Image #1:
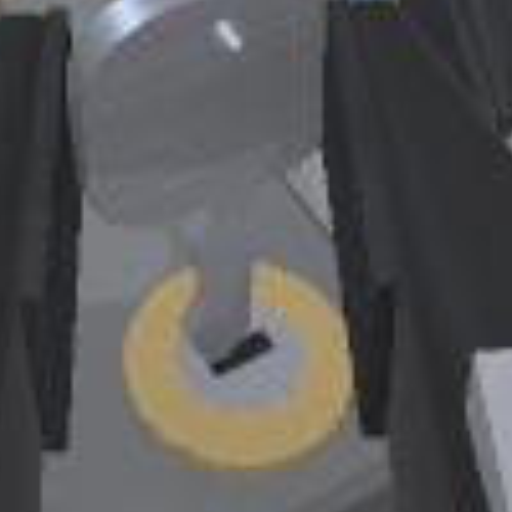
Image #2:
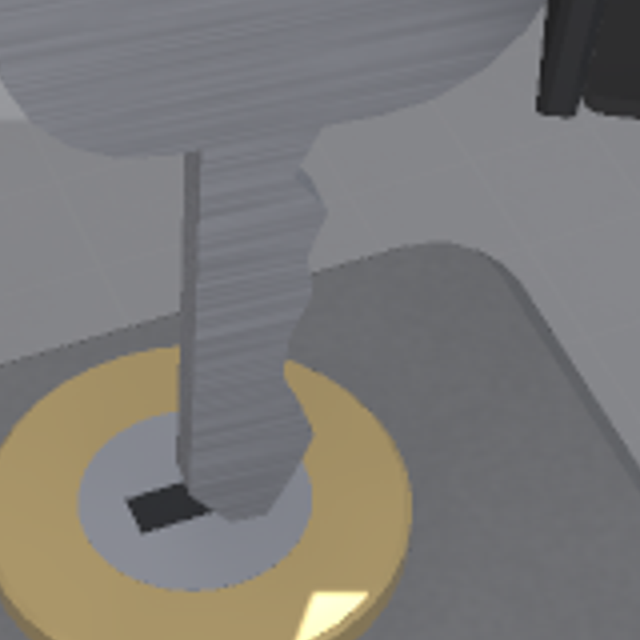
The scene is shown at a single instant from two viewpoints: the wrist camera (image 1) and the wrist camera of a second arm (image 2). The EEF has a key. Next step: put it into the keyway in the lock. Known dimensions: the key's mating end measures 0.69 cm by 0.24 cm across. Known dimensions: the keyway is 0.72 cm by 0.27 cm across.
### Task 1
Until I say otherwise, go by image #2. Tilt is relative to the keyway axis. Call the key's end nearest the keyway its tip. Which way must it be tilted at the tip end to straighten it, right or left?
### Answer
right
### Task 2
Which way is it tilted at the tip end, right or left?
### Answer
left
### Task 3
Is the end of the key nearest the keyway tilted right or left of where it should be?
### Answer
left
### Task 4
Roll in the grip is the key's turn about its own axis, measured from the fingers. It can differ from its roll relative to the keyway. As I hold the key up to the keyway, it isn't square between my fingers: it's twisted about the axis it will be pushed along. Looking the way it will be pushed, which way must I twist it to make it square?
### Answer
Clockwise
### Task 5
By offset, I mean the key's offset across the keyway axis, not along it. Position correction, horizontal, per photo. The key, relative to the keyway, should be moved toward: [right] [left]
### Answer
Left
